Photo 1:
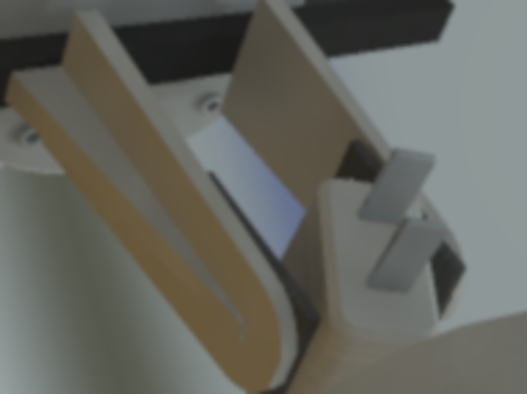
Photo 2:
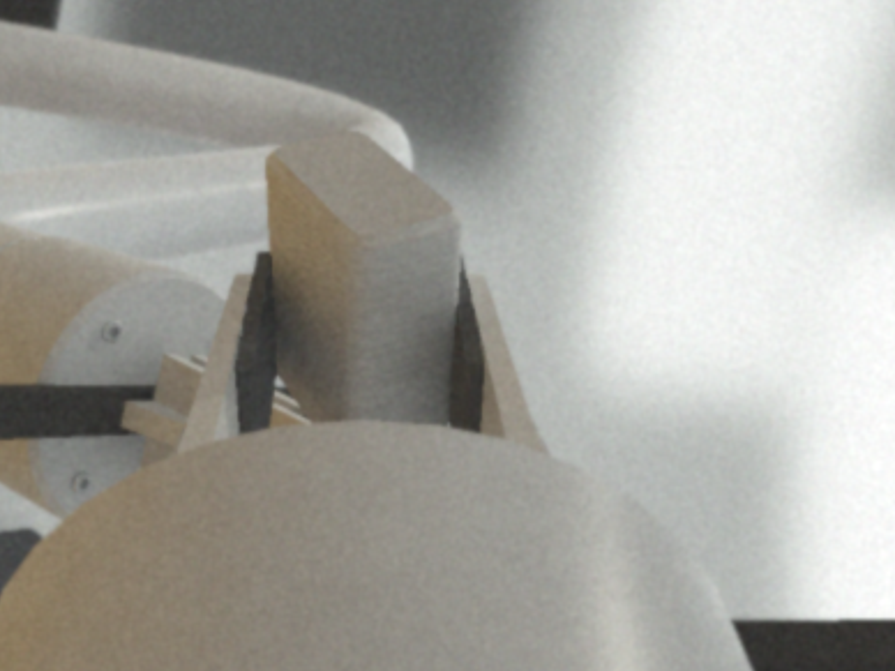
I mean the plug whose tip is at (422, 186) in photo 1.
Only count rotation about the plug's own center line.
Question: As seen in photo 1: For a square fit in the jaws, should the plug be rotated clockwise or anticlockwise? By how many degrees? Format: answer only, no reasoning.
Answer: anticlockwise, 27 degrees
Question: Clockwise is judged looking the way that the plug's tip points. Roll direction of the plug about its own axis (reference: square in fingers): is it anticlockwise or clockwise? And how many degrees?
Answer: anticlockwise, 27 degrees
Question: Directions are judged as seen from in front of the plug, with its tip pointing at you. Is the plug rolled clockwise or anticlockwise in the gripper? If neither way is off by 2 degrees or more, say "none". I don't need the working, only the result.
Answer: clockwise
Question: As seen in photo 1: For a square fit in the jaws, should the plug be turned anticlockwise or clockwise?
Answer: anticlockwise
